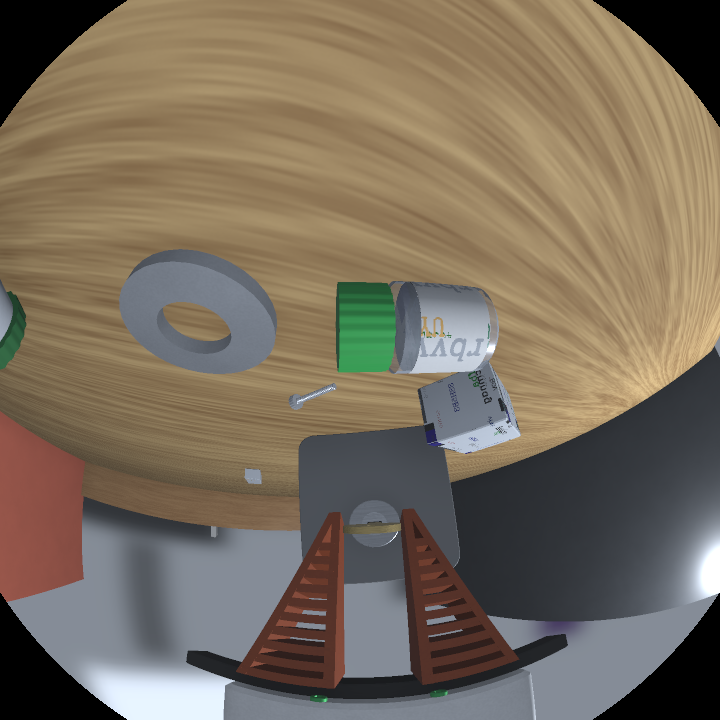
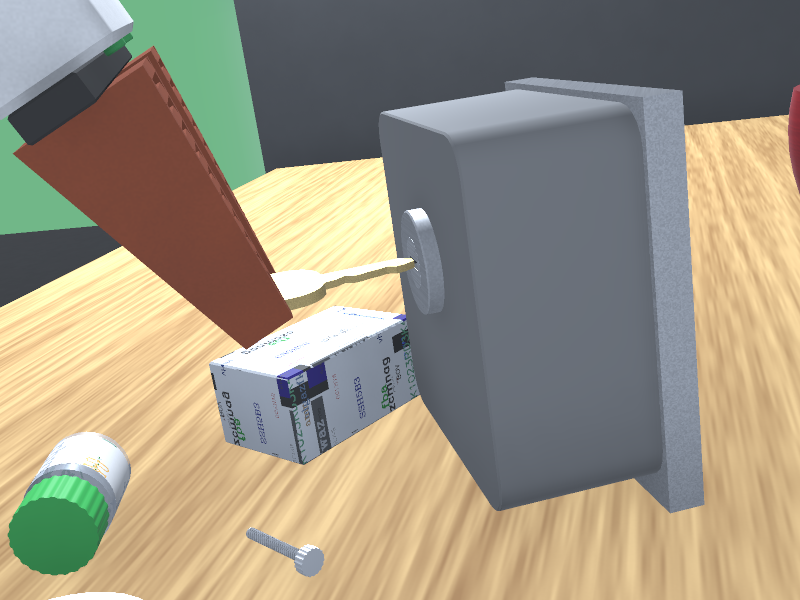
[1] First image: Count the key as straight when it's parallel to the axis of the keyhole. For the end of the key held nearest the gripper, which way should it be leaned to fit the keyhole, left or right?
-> right
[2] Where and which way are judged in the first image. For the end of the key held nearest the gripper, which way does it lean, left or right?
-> left
